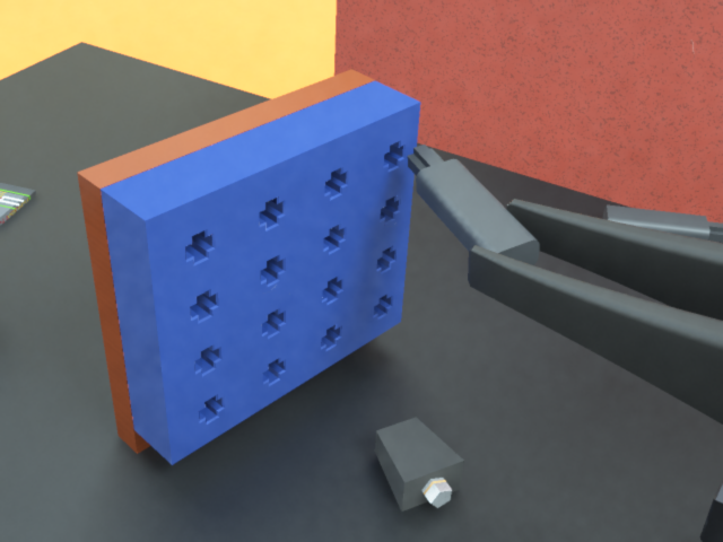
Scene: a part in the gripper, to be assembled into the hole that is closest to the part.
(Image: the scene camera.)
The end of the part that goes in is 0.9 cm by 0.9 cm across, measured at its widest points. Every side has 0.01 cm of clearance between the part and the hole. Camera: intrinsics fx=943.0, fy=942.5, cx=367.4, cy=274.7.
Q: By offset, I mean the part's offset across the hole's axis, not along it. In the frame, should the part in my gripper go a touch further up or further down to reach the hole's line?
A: down
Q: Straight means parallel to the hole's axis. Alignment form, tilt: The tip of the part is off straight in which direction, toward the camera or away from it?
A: The tip is off straight by 15° away from the camera.
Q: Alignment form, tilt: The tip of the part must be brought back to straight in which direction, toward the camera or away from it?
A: The tip must be brought back 15° toward the camera.
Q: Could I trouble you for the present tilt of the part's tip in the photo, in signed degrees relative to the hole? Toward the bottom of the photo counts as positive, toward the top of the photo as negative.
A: -13°
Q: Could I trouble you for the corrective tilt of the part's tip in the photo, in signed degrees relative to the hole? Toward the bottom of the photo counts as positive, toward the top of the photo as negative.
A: +13°
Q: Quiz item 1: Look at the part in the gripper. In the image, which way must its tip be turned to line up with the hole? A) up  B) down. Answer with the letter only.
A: B
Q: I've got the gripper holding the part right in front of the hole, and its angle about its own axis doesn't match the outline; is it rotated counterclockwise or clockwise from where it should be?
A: It's rotated 8° counterclockwise from where it should be.
